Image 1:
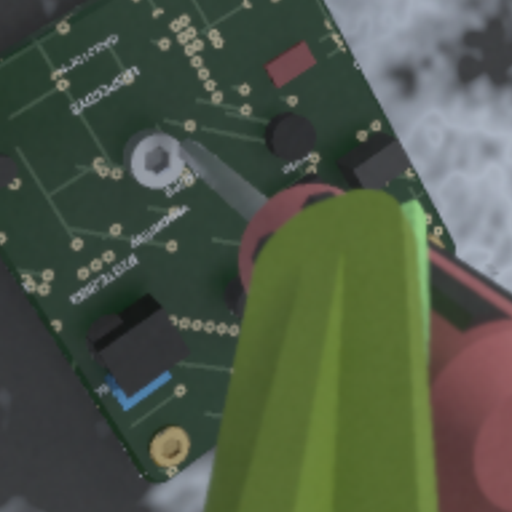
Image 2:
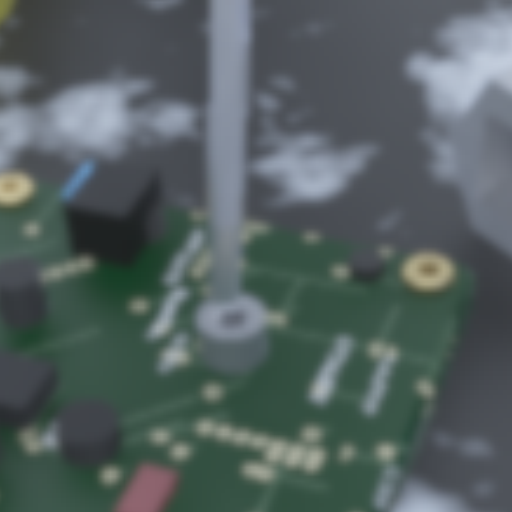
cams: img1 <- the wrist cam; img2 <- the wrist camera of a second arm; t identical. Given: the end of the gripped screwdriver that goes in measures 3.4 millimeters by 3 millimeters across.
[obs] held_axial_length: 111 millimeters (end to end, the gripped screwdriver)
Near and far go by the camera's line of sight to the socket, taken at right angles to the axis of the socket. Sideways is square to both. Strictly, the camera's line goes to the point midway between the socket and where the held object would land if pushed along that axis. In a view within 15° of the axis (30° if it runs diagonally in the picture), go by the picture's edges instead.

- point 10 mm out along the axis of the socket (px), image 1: [178, 173]
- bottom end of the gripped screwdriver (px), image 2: [224, 299]
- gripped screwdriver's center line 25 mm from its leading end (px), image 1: [229, 185]
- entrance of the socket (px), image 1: [158, 161]
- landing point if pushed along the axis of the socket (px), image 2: [226, 337]
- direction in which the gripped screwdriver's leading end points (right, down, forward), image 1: [-0.35, -0.05, 0.94]
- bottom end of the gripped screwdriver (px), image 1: [188, 149]
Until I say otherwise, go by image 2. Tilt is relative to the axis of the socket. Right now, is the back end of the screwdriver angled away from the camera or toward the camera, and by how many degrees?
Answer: Away from the camera, 3.3 degrees
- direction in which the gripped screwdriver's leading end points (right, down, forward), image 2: [-0.03, 0.70, 0.71]
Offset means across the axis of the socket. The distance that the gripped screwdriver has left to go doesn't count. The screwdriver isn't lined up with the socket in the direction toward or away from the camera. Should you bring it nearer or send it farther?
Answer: Farther
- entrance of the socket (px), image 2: [231, 316]
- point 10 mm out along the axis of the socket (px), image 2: [227, 244]
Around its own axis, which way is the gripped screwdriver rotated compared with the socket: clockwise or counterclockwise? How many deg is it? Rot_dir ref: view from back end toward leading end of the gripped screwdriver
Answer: Hard to tell from this view: probably between 4.0° clockwise and 24.0° counterclockwise. A closer look or another angle would help.
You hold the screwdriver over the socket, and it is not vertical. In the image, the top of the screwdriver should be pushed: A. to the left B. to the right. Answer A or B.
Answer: A
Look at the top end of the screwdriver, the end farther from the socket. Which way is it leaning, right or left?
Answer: Right
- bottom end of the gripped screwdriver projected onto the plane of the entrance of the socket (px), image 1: [177, 142]
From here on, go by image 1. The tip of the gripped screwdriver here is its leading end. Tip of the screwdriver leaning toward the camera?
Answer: No
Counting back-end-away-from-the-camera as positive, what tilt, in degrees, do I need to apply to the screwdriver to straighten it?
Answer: 4.1 degrees
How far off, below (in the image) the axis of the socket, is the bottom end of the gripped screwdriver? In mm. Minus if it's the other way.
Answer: -4
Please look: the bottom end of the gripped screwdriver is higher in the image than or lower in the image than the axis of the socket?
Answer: higher
